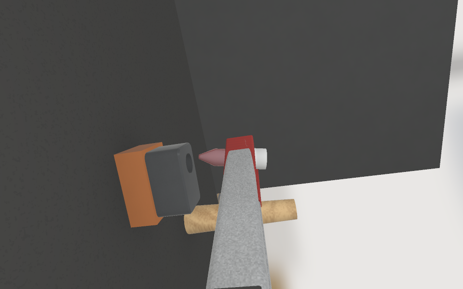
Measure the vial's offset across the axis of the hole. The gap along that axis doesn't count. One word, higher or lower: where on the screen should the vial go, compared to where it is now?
lower
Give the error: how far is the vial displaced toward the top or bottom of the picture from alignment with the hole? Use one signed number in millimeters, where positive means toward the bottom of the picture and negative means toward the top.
-3.5 mm
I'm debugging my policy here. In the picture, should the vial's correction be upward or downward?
Downward
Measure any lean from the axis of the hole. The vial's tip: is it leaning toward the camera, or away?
toward
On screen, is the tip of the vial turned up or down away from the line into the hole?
up
